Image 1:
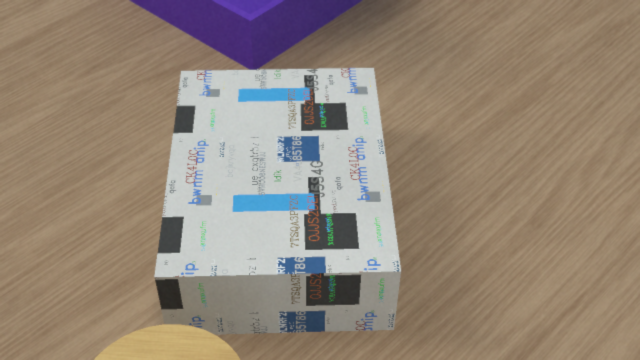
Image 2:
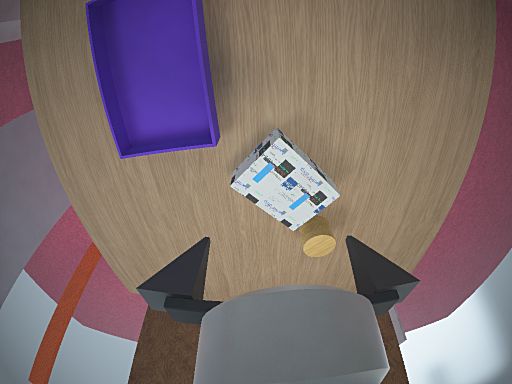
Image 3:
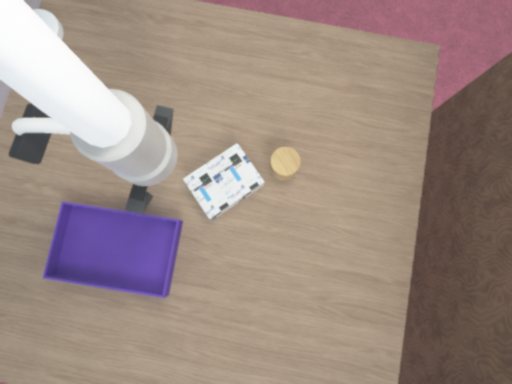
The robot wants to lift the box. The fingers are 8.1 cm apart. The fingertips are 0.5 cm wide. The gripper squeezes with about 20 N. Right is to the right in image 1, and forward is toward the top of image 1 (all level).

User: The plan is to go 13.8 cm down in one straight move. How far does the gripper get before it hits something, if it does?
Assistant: All the way
